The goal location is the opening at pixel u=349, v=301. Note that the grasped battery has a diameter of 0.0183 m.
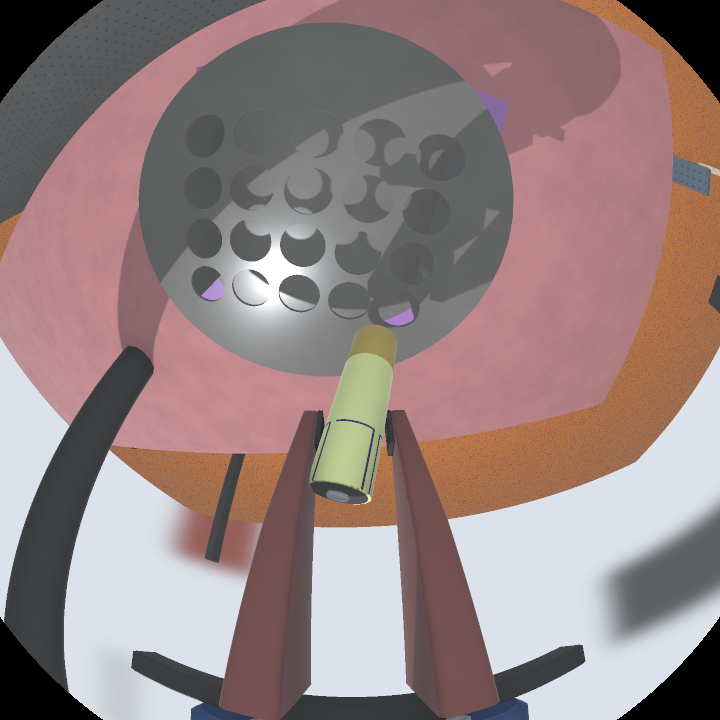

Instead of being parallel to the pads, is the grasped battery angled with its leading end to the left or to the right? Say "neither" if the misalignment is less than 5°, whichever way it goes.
Right
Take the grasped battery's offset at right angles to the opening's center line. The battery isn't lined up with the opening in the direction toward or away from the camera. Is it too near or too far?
Too far
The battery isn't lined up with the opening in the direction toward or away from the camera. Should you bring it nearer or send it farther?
Nearer
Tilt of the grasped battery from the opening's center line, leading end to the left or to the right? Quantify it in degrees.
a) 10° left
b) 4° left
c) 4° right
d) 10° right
d
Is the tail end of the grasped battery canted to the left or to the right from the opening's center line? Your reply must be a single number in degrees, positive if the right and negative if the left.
-10
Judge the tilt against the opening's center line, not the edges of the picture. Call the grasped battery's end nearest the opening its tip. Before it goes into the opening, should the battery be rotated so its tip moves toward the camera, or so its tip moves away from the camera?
It should be rotated so its tip moves away from the camera.
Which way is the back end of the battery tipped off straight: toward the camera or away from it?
The back end is tipped away from the camera.
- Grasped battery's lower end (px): [375, 341]
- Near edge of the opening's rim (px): [349, 282]
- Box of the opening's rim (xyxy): [328, 282, 370, 319]
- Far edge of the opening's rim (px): [349, 319]
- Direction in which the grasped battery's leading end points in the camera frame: [0.19, -0.68, 0.71]
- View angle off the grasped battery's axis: 40°
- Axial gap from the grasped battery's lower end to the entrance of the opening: 14.9 mm
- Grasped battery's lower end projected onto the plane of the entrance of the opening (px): [374, 322]
